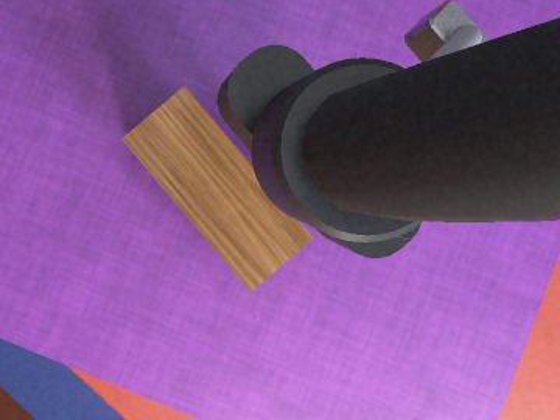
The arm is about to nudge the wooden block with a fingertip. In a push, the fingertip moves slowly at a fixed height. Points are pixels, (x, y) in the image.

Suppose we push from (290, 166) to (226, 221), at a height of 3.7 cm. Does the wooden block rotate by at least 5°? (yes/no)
yes
